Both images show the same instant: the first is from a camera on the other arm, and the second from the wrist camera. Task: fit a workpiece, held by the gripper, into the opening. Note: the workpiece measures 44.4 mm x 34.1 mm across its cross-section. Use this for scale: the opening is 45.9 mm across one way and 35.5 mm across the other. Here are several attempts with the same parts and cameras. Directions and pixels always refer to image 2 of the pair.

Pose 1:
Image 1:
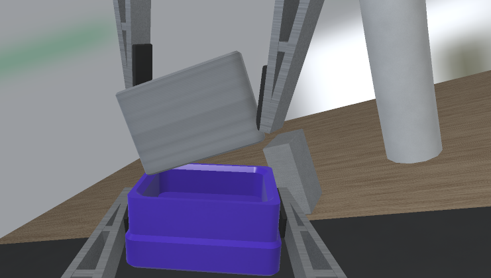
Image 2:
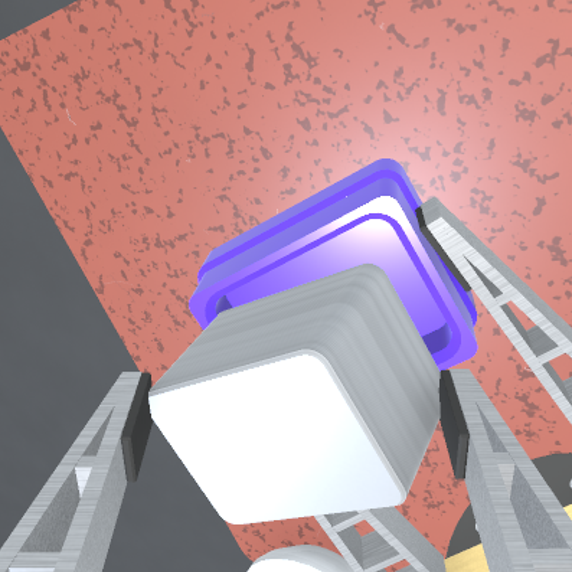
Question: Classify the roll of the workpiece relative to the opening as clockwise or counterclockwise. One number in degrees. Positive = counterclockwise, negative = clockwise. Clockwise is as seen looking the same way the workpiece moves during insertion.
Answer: -1

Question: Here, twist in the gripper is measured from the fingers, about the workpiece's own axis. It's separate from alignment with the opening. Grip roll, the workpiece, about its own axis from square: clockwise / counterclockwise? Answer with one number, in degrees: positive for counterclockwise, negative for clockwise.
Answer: +31

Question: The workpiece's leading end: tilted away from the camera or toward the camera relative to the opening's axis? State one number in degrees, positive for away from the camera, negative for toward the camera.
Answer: -11

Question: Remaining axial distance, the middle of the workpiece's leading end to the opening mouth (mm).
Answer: 13 mm

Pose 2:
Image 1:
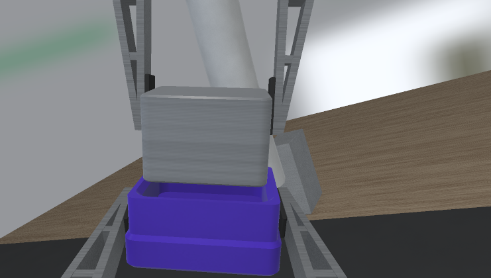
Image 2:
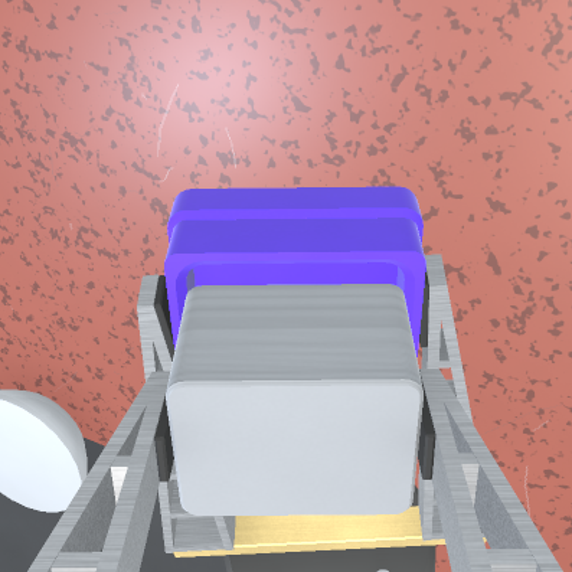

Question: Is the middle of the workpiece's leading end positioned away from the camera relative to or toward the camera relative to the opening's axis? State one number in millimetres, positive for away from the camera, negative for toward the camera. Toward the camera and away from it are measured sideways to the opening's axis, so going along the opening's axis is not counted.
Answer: 0

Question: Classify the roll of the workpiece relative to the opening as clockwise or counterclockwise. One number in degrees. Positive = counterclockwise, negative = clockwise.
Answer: 0

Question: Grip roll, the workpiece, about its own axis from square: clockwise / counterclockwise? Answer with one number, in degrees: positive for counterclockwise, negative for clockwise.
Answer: 0

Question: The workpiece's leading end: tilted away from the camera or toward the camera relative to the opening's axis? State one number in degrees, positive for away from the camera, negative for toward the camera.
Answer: 0

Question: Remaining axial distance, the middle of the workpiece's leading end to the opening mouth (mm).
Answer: 4 mm

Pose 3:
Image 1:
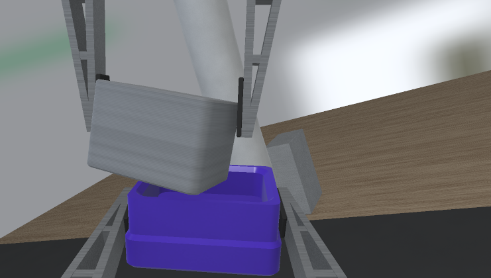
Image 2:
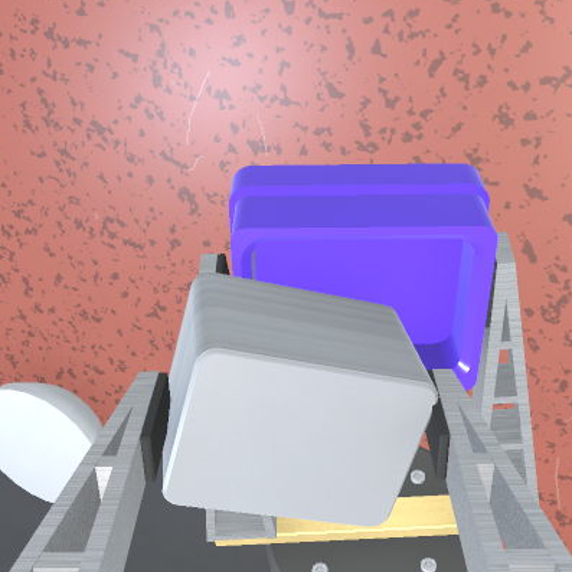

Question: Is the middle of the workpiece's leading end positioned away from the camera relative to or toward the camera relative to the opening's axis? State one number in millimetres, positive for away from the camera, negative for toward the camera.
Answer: +7

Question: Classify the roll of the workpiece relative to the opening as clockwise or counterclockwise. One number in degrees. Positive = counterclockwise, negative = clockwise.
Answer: -17

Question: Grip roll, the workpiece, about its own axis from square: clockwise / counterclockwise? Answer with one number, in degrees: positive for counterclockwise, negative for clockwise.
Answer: -16

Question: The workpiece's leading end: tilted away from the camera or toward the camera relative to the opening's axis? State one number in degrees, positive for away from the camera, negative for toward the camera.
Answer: +7

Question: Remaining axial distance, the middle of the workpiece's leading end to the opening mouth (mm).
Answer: 5 mm

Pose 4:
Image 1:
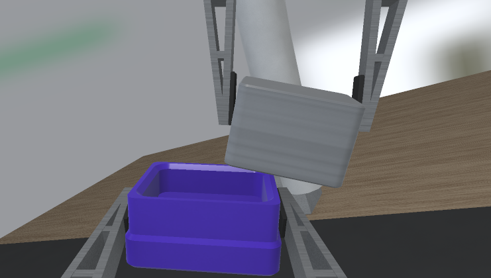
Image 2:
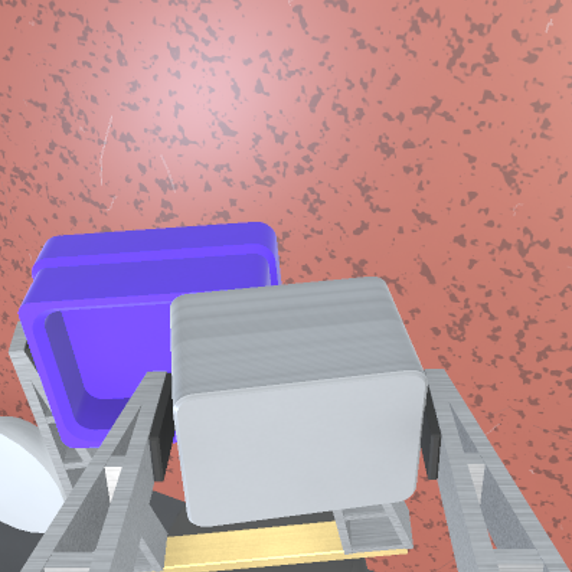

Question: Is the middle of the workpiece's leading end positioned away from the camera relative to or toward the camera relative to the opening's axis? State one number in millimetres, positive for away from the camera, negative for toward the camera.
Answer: -16

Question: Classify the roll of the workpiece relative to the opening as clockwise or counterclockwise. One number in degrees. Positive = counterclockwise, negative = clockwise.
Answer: -4

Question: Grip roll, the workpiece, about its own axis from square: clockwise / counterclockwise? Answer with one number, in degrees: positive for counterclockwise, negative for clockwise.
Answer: 0

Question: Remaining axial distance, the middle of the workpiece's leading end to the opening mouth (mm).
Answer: 5 mm

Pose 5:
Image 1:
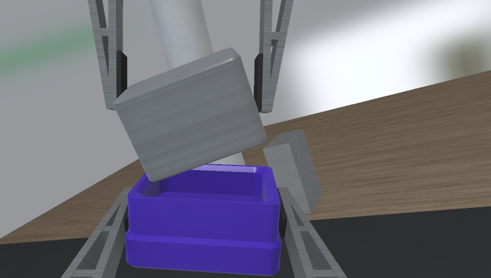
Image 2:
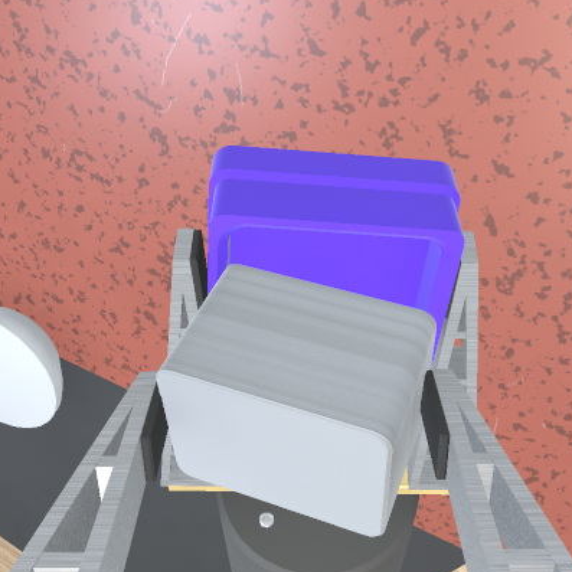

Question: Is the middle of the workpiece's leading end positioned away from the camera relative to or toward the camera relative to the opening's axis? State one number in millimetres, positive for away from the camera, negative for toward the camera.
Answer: 0

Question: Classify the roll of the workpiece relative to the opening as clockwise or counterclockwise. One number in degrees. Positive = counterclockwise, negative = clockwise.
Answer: +6

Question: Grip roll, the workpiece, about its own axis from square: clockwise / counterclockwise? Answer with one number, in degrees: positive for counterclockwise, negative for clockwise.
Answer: +1

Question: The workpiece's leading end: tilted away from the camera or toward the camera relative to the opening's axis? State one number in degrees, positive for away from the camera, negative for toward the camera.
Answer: -4

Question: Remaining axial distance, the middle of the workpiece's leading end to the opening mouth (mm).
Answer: 13 mm

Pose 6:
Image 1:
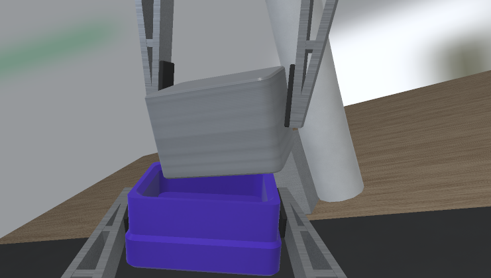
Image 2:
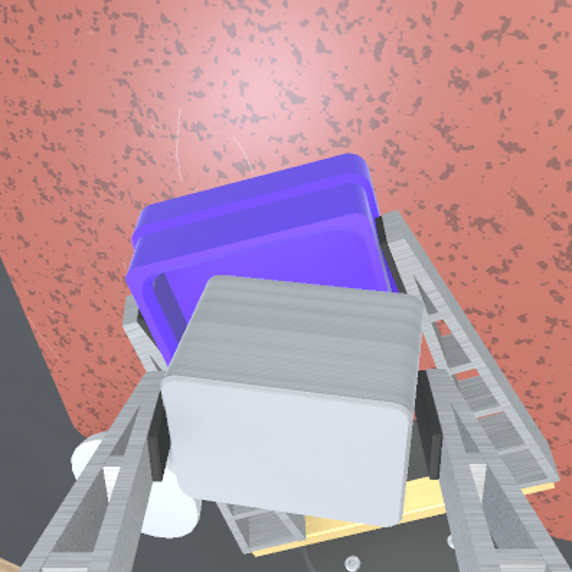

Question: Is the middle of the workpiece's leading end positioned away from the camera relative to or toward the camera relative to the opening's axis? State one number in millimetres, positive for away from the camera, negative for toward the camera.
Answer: -1

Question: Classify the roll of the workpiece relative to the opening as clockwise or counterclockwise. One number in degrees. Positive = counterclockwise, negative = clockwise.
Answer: -15

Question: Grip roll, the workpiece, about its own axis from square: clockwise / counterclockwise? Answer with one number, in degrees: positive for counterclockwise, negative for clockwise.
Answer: 0

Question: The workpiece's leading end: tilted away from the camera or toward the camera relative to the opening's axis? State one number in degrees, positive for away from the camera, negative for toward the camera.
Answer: -5

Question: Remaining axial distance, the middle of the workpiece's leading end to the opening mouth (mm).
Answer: 9 mm
